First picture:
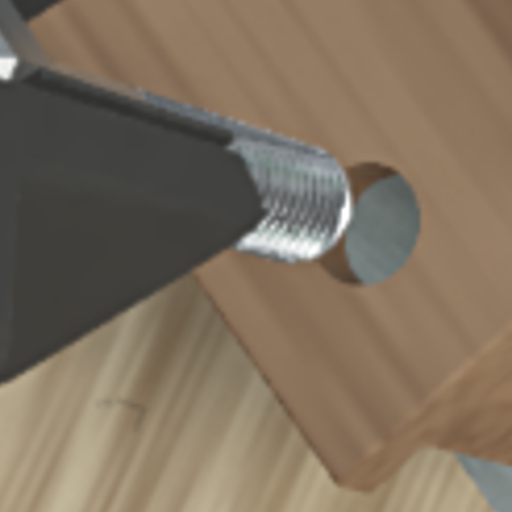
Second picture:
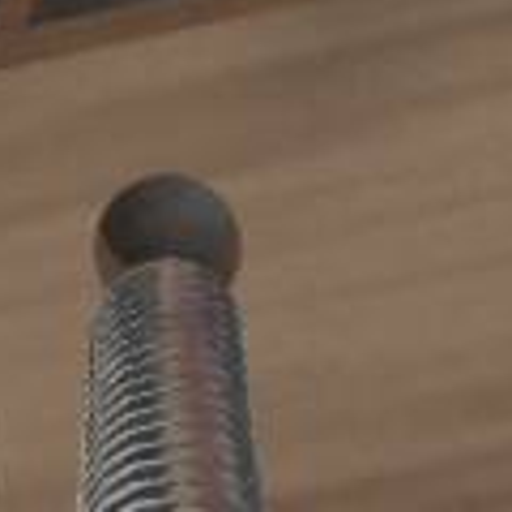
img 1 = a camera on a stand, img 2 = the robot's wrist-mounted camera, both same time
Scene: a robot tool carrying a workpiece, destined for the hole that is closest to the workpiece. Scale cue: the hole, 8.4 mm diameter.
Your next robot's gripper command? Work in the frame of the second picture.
It's lined up and straight, so slide it straight in.
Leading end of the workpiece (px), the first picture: [300, 205]
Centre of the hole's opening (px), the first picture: [364, 224]
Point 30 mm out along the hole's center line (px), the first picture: [147, 155]
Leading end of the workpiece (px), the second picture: [167, 333]
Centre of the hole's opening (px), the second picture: [167, 249]
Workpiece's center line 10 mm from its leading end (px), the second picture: [169, 450]
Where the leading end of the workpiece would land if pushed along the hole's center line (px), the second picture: [165, 247]
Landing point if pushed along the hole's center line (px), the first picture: [364, 225]
